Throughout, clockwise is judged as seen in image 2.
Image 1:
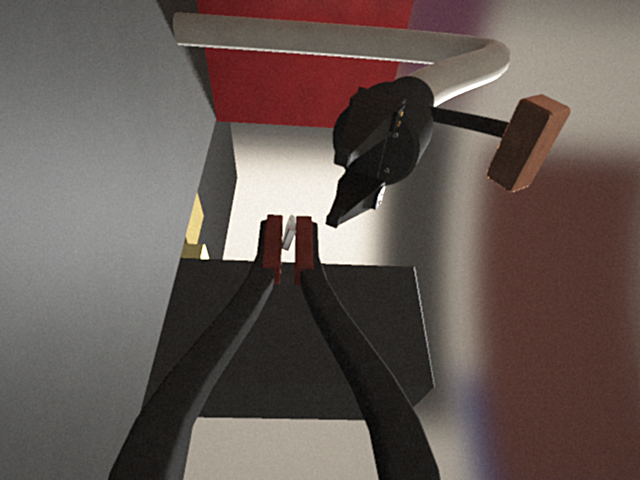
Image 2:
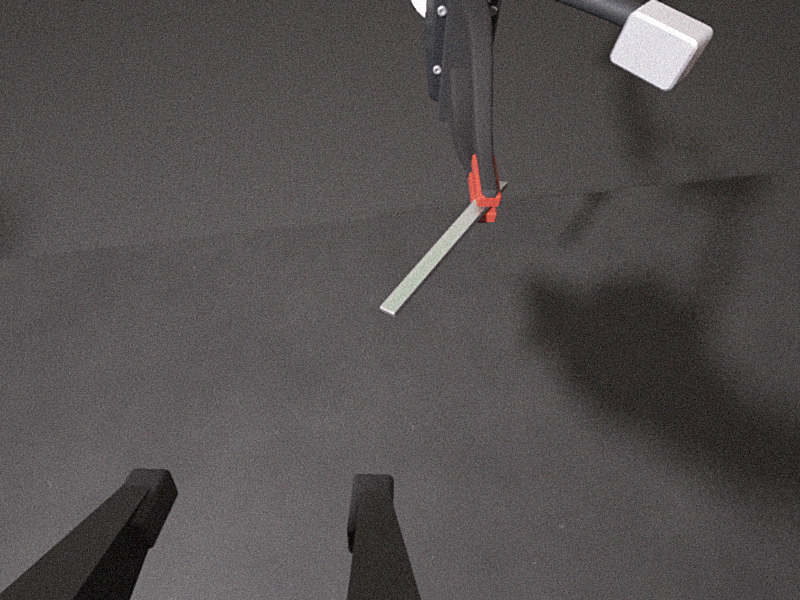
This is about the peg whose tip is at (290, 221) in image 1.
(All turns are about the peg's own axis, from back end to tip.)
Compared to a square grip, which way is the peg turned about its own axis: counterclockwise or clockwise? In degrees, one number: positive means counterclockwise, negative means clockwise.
19
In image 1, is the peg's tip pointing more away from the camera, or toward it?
away
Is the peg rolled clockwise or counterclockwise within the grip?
counterclockwise
